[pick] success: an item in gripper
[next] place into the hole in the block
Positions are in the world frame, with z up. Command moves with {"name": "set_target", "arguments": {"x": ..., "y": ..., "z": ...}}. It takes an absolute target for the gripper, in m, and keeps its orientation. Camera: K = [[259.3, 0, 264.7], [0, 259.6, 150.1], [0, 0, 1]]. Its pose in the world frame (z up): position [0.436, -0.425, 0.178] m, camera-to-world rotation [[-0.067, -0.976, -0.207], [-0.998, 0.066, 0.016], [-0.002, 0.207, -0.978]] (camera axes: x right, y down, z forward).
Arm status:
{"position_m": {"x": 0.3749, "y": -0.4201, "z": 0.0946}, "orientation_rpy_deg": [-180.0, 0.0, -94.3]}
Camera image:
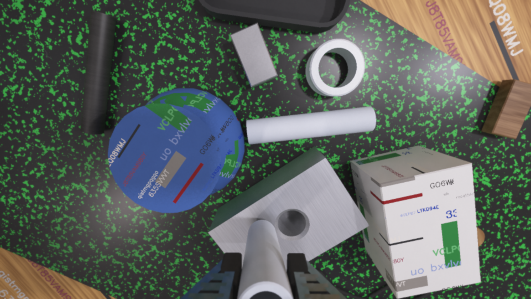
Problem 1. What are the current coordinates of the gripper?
{"x": 0.3749, "y": -0.4201, "z": 0.0946}

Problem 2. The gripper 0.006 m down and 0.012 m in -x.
{"name": "set_target", "arguments": {"x": 0.3629, "y": -0.4201, "z": 0.0886}}

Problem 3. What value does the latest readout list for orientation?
[-180.0, 0.0, -94.3]

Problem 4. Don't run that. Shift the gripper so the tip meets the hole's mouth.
{"name": "set_target", "arguments": {"x": 0.3754, "y": -0.4383, "z": 0.0872}}
